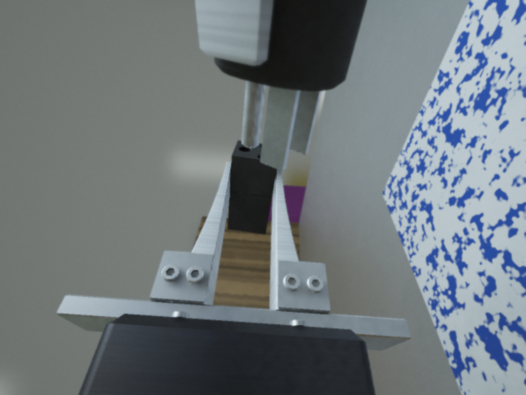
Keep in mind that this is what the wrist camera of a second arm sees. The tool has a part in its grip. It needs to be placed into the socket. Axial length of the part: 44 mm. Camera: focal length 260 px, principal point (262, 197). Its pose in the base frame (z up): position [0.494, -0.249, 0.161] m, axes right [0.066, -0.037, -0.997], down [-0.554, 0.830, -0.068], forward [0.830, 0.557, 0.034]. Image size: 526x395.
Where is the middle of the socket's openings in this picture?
(256, 150)

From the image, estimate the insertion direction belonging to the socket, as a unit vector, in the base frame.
[0.00, 1.00, 0.08]

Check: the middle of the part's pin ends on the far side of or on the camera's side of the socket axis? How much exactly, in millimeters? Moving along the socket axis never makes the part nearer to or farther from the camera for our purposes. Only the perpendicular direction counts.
55.0 mm to the camera's side

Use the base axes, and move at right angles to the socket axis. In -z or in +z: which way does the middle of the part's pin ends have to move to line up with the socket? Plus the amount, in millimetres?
5.2 mm +z

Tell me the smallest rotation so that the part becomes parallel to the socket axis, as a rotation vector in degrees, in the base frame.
[0, 0, 0]

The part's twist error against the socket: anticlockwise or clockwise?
The twist error is clockwise.

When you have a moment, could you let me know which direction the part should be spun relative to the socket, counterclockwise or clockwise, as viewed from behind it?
Counterclockwise

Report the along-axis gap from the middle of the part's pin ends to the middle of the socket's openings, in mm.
24.5

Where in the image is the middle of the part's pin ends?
(268, 151)

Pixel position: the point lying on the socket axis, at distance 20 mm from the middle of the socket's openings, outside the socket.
(261, 109)

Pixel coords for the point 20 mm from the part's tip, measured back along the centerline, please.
(279, 68)

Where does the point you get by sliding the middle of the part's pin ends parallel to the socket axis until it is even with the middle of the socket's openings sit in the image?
(258, 222)

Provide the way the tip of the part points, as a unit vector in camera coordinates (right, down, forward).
[-0.12, 0.82, 0.56]
